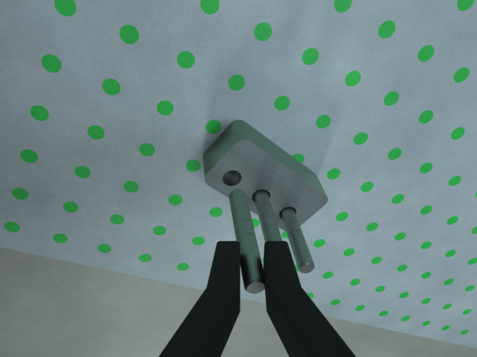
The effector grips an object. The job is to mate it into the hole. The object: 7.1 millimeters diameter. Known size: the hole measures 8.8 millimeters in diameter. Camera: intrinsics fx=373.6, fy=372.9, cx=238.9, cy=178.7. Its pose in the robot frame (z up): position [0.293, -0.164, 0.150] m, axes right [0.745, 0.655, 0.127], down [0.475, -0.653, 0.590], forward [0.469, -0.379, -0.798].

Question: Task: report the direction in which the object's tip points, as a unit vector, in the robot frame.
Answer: [0.00, 0.00, -1.00]
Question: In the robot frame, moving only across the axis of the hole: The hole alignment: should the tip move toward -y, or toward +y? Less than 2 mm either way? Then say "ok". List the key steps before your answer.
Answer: Move to the right ≈ -0.9 mm, along [0.65, 0.76, 0.00]
Move further from the camera ≈ 5.1 mm, along [0.76, -0.65, 0.00]
y: -0.9 × 0.76 + 5.1 × -0.65 = -4.0 mm
=> -y
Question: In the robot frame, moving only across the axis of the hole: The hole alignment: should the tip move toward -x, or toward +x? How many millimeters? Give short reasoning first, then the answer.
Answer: Move to the right ≈ -0.9 mm, along [0.65, 0.76, 0.00]
Move further from the camera ≈ 5.1 mm, along [0.76, -0.65, 0.00]
x: -0.9 × 0.65 + 5.1 × 0.76 = 3.3 mm
=> +x, 3.3 mm
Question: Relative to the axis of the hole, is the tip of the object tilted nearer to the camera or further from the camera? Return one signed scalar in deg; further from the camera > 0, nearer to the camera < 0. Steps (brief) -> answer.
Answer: If it were straight, the object would be seen about 39° from end-on
It's seen about 39° from end-on
Its back end leans 39 - 39 = 0°
=> 0
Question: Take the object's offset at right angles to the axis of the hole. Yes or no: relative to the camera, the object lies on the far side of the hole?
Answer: No
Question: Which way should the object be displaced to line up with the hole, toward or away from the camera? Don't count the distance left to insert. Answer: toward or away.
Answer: away
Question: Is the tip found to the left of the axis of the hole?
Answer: No
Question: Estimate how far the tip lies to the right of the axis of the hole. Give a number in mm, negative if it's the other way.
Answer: 0.9
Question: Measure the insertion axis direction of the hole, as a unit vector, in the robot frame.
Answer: [0.00, 0.00, -1.00]
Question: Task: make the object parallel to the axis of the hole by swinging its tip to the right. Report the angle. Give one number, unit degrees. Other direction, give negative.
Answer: 0
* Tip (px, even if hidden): (237, 194)
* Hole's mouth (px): (231, 178)
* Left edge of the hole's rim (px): (222, 180)
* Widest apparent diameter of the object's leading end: 14 px
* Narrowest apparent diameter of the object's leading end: 11 px
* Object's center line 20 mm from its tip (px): (244, 229)
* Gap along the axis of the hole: 18.6 mm
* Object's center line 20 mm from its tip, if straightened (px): (244, 229)
